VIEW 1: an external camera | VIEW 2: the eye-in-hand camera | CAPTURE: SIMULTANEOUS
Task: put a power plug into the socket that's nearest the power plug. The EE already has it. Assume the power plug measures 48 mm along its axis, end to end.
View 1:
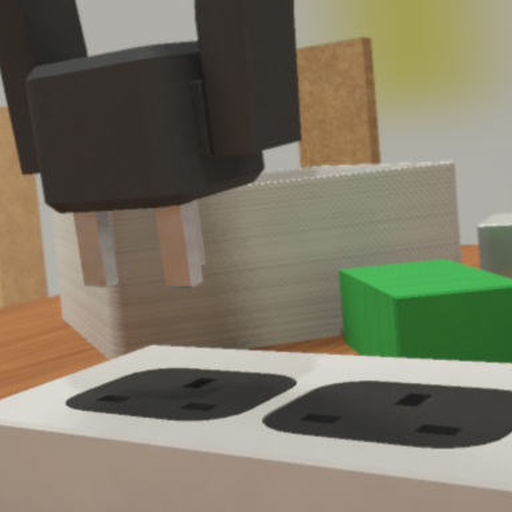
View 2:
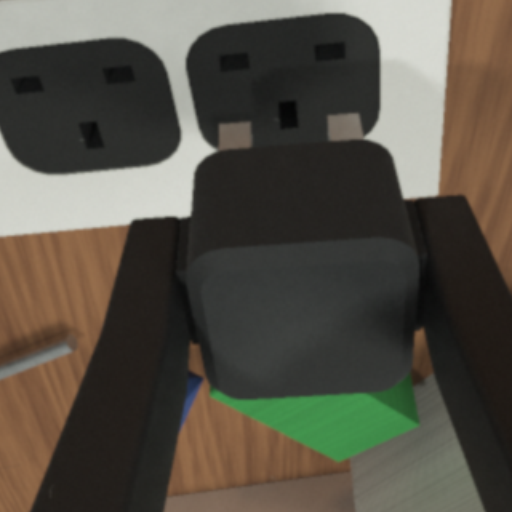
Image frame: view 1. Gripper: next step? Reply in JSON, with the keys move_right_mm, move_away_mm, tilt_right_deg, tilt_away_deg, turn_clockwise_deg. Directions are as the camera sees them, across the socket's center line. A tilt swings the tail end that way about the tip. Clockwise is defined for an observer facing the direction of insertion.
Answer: {"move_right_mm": 0.2, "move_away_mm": 0.1, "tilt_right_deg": 3, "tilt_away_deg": 3, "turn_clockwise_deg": -2}
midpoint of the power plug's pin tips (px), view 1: (168, 275)
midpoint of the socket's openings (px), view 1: (180, 391)
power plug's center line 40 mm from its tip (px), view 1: (141, 89)
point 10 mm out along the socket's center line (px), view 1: (176, 346)
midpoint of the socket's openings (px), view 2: (285, 90)
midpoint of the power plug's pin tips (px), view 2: (291, 161)
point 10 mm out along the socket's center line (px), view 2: (287, 117)
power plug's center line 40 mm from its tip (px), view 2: (303, 302)
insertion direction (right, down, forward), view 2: [-0.01, -0.70, 0.72]
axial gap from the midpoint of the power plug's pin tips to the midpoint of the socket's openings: 26 mm
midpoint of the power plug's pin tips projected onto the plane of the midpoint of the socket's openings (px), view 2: (285, 89)
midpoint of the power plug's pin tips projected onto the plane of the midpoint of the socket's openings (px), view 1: (179, 391)
